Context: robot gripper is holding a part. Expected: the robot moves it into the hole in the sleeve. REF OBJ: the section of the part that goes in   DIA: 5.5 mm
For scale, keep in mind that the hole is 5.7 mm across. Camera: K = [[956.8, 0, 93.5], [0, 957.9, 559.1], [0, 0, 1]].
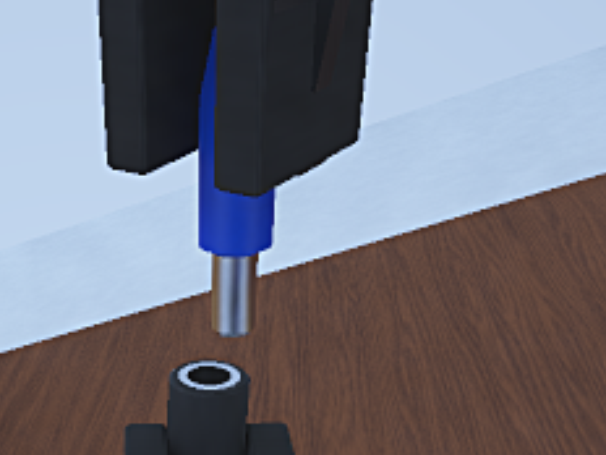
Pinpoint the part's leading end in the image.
(232, 332)
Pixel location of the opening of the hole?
(209, 375)
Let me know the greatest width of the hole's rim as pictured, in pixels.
45 px
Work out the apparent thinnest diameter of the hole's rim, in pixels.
20 px
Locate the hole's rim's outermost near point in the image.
(208, 385)
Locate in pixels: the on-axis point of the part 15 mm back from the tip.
(236, 208)
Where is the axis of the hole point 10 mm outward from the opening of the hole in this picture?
(213, 300)
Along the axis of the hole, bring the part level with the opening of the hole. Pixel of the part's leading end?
(230, 371)
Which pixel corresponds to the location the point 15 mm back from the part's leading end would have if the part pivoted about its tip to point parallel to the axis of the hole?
(240, 209)
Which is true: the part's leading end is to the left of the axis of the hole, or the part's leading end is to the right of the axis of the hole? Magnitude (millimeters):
Right, 2.6 mm
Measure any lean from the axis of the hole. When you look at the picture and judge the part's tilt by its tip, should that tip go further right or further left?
The tip should go further left.
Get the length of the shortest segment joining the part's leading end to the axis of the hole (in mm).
3.0 mm
